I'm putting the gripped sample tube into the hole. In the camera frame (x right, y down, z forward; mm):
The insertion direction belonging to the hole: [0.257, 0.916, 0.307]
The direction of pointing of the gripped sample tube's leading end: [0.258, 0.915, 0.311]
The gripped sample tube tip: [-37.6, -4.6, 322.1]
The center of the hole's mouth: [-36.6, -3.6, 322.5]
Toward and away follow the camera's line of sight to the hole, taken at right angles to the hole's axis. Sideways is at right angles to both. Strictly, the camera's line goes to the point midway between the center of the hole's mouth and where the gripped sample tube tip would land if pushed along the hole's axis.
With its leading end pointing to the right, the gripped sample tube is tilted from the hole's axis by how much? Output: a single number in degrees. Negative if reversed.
0.1
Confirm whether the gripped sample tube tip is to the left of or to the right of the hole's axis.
left
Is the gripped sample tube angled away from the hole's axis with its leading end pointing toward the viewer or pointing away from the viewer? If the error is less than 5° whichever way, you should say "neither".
neither
